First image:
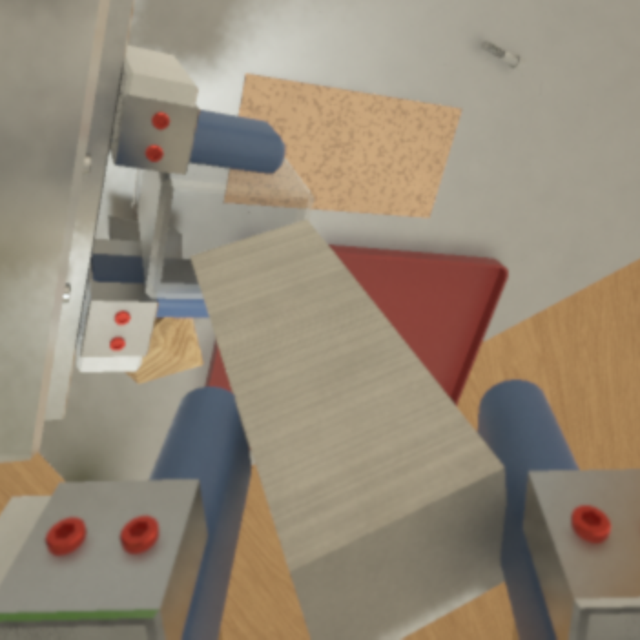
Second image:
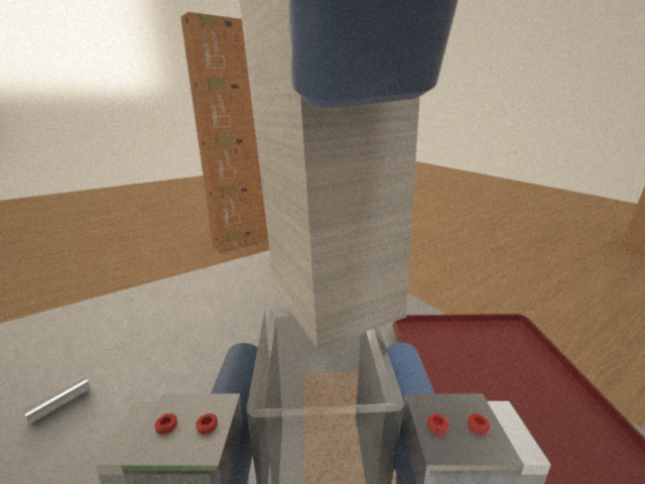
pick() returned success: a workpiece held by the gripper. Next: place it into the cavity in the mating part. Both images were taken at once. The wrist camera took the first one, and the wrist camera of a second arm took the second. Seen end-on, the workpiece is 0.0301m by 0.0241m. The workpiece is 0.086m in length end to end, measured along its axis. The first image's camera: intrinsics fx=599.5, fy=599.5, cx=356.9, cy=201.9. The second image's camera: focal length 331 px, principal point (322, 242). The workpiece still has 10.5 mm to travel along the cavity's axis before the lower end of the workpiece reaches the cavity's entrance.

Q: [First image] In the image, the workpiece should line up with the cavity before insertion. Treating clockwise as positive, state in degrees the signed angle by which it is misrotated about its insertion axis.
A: -22.7°
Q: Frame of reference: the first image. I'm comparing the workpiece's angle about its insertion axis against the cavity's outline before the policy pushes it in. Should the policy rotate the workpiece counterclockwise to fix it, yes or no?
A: No.
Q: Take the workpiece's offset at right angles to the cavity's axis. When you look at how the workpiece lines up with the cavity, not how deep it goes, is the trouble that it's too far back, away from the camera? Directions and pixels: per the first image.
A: Yes
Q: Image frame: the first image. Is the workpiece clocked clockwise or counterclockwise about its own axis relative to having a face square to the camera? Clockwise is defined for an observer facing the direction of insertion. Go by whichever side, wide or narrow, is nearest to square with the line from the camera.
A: clockwise
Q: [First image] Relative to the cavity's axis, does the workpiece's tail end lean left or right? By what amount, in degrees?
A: 2.0° right
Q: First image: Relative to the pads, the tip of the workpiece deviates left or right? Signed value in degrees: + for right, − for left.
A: -21.5
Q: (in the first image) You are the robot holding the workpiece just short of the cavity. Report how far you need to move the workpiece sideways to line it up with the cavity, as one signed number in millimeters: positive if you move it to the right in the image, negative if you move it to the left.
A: -3.8 mm
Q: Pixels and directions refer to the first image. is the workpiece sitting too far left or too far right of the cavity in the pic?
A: too far right
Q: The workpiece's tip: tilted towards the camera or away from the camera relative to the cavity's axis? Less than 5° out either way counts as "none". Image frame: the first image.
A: none
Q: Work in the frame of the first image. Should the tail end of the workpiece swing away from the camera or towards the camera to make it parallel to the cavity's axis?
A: away
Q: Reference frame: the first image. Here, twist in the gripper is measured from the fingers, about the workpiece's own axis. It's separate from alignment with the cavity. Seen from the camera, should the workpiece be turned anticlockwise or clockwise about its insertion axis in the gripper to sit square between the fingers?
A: Clockwise
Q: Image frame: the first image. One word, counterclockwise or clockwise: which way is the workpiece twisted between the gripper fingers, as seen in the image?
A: counterclockwise
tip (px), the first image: (260, 277)
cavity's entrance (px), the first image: (231, 244)
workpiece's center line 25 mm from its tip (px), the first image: (287, 329)
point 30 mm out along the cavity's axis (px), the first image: (255, 306)
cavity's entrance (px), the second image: (321, 348)
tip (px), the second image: (334, 300)
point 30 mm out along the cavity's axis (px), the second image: (322, 244)
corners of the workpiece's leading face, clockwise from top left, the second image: (274, 287), (345, 267), (405, 316), (317, 349)
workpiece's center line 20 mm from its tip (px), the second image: (331, 231)
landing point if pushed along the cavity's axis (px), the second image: (333, 332)
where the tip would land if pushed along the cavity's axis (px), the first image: (252, 257)
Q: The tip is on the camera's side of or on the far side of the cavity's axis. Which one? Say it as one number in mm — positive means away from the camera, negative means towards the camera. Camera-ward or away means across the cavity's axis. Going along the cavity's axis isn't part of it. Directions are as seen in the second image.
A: 6.6
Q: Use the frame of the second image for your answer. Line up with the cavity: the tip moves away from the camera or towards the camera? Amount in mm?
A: 6.6 mm towards
